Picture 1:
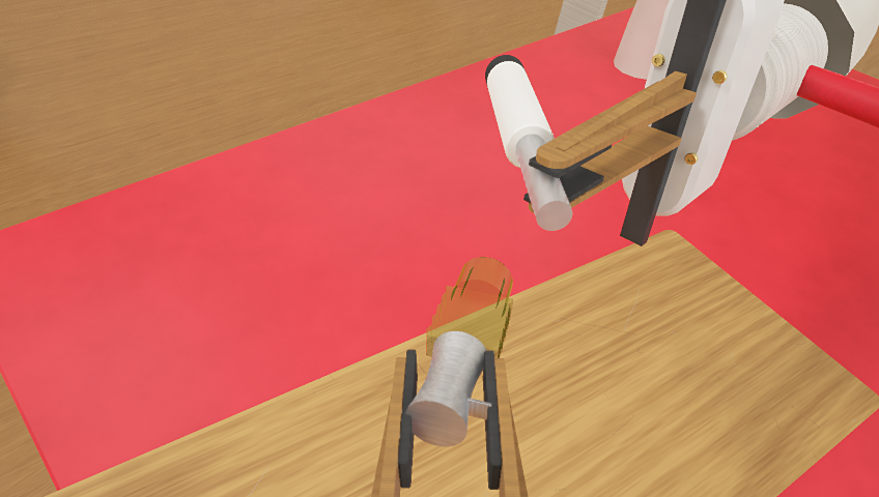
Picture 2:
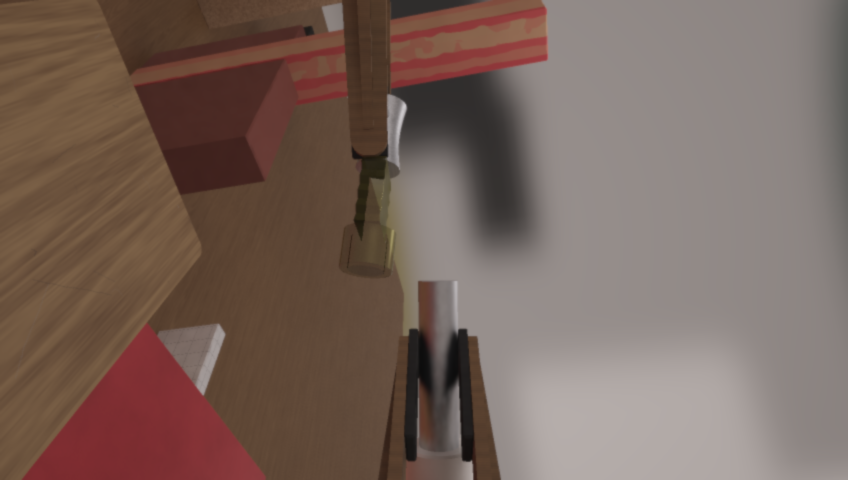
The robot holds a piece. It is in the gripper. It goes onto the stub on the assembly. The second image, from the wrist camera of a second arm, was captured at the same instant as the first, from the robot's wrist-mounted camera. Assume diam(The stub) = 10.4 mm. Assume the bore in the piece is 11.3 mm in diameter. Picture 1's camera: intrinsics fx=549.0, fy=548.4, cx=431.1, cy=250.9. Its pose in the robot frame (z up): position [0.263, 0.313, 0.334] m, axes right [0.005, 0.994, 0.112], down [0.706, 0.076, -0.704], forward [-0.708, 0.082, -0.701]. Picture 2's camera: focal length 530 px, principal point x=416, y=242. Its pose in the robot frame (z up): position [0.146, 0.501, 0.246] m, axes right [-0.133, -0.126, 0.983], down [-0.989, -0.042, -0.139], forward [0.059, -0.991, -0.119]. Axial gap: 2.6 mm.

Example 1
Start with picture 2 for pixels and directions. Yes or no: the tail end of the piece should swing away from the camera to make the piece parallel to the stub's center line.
No
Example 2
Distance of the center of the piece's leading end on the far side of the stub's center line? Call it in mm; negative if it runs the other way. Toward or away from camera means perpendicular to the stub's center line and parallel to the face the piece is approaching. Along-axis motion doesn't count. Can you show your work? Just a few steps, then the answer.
Picture 2: leading end at x=365, y=271, stub at x=437, y=280
Picture 1: leading end at x=486, y=278, stub at x=554, y=216
Let g be the gap along the axis, d the offset away from picture 2's camera, and s the offset to the right in picture 2
s ≈ -20.4 mm
In picture 2 it looks 3.1 mm out along the axis: 1.0 g + 0.03 d = 3.1
In picture 1 it looks -25.4 mm across the axis (right is positive): -0.94 d + 0.35 s = -25.4
Solving: g = 2.5 mm, d = 19.4 mm
Final answer: 19.4
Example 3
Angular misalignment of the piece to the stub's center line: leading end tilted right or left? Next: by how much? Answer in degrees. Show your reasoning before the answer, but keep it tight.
Leading end at x=365, y=271
30 mm back along its center line: x=376, y=181
If it were straight, that would be at x=365, y=172
The difference has a component of 9.5 px right
At about 3.21 px/mm, that's 9.5 / 3.21 = 3.0 mm
Its tail end leans asin(3.0 / 30) = 6° that way, so its leading end points left
Final answer: Left, 6°
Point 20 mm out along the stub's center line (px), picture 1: x=569, y=259
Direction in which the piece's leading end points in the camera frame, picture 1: [0.28, -0.52, 0.81]
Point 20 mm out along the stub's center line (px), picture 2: x=437, y=205
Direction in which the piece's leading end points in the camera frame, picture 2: [-0.08, 0.94, -0.34]
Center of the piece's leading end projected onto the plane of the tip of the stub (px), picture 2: x=365, y=279
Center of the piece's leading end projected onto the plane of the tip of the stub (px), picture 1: x=485, y=273
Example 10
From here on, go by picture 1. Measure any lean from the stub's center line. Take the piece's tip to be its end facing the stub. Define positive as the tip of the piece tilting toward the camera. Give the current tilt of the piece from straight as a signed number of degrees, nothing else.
-10
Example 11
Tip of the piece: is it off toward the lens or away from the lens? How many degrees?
Away from the lens, 10°
